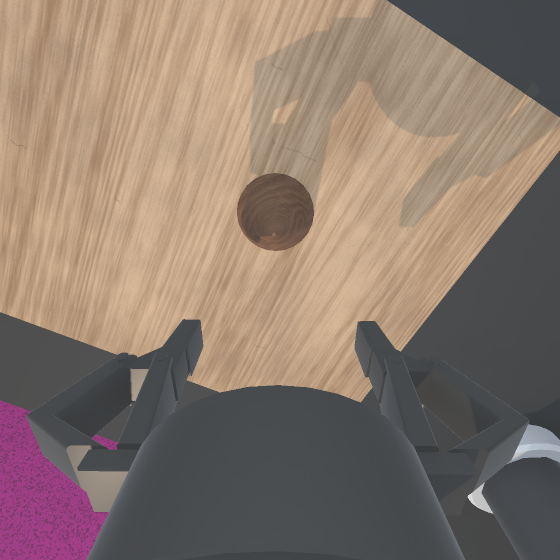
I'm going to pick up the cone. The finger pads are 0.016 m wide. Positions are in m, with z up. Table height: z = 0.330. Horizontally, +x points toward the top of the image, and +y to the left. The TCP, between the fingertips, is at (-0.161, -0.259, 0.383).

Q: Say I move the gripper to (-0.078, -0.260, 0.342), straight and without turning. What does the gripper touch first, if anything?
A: Nothing

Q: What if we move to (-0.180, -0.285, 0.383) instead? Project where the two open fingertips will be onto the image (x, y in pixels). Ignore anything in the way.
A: (254, 362) and (401, 364)

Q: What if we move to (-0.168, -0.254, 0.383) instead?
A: (194, 343) and (345, 345)

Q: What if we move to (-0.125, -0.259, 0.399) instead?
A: (183, 280) and (374, 281)

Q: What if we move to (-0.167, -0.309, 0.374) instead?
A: (300, 333) and (443, 335)
